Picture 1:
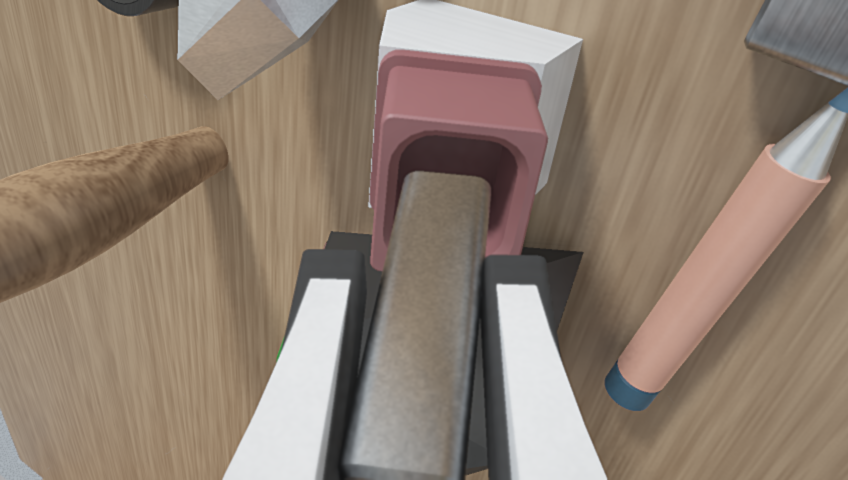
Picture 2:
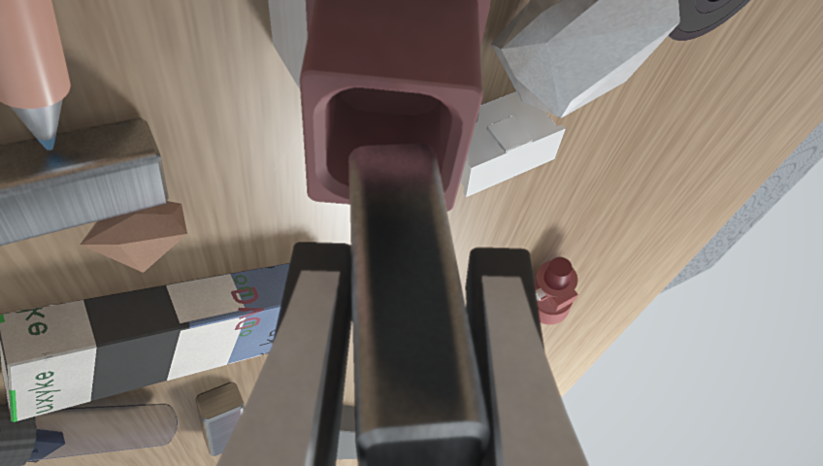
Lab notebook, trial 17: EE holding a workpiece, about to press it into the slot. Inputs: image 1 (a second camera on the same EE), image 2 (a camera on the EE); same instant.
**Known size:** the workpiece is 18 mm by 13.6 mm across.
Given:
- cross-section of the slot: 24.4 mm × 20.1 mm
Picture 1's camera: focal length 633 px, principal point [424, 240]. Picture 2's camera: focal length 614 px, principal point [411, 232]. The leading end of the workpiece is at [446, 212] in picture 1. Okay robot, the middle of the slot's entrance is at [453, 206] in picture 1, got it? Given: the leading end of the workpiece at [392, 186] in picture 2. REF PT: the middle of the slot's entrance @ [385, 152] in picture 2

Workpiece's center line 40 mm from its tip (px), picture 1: [410, 442]
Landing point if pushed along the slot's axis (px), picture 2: [394, 161]
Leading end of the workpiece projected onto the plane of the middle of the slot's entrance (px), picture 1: [445, 195]
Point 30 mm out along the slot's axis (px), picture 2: [373, 317]
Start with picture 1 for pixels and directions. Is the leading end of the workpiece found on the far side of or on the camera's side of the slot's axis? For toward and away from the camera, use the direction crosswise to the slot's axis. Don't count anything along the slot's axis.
Camera's side
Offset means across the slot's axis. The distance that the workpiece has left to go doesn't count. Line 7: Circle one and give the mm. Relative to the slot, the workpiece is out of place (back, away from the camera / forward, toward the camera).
Forward, toward the camera, 2 mm
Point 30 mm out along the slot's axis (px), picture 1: [459, 326]
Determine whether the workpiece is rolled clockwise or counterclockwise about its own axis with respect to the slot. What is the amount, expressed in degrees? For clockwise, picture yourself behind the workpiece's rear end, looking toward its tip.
Counterclockwise, 5 degrees
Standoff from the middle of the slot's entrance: 5 mm
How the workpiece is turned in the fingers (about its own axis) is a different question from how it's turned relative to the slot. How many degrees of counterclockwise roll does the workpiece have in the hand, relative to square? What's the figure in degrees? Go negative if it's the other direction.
1
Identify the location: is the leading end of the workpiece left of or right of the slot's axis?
Left
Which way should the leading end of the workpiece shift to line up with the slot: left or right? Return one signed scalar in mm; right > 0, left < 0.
1
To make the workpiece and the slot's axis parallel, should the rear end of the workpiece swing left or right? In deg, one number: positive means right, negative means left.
8
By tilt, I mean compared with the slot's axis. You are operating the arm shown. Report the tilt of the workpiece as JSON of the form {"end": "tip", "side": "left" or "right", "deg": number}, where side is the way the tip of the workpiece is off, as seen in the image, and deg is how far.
{"end": "tip", "side": "right", "deg": 8}
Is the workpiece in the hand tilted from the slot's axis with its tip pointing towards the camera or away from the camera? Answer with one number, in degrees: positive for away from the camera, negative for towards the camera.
-11
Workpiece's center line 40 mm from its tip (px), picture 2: [415, 406]
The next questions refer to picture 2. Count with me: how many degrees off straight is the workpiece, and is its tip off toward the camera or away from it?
12 degrees, away from the camera.
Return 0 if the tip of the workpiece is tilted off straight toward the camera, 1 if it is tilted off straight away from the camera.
1
